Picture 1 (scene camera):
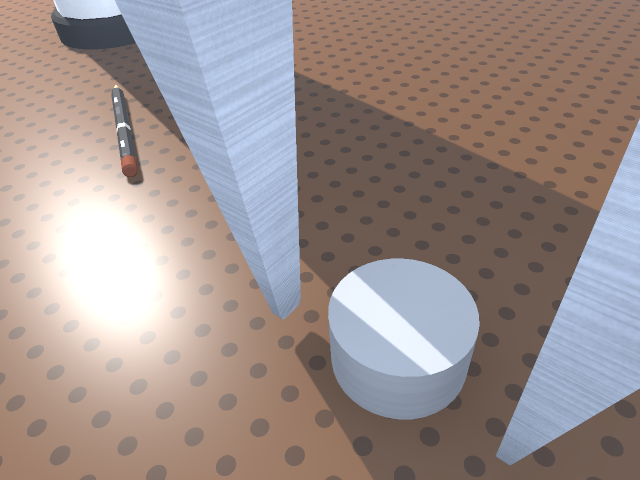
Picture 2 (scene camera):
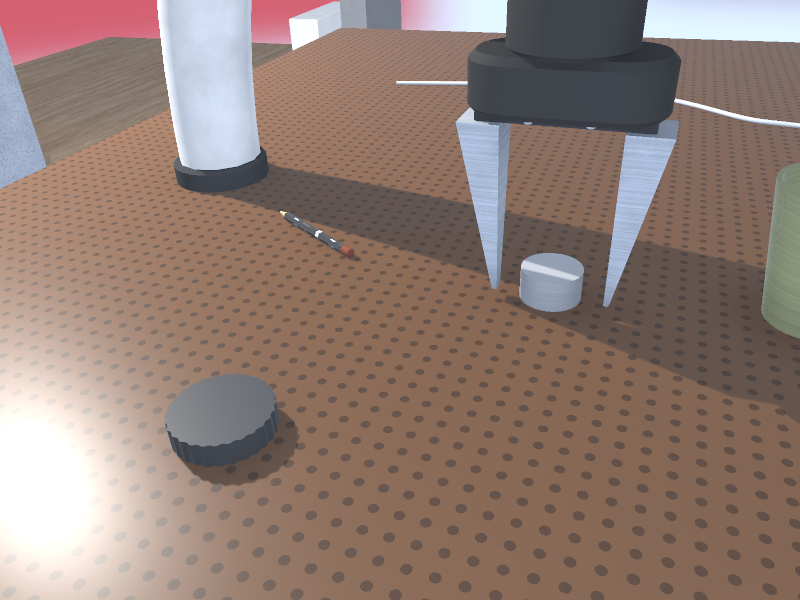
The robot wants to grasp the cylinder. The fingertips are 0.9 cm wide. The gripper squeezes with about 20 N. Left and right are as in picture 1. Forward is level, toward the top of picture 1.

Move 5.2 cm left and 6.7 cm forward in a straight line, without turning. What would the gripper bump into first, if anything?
The cylinder
